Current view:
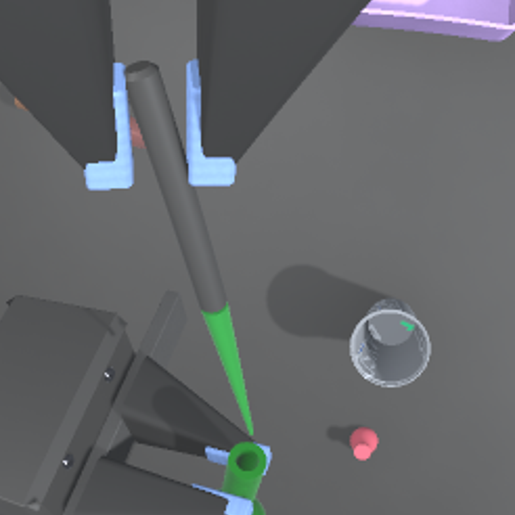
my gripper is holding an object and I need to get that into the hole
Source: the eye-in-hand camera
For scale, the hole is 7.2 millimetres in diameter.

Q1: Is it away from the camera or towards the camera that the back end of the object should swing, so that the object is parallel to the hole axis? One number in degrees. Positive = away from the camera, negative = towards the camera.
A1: -5

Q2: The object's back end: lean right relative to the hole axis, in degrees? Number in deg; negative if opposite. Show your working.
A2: Leading end at (251, 433)
50 mm back along its center line: (215, 308)
If it were straight, that would be at (275, 336)
The difference has a component of 66.7 px left
At about 4.84 px/mm, that's 66.7 / 4.84 = 13.8 mm
Its back end leans asin(13.8 / 50) = 16° that way, so its leading end points right
Answer: -16

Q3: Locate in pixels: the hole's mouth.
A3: (247, 460)

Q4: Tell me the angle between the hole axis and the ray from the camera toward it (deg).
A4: 21°

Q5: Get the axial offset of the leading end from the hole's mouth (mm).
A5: 23.0 mm

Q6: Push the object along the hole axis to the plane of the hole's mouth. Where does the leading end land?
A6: (243, 462)
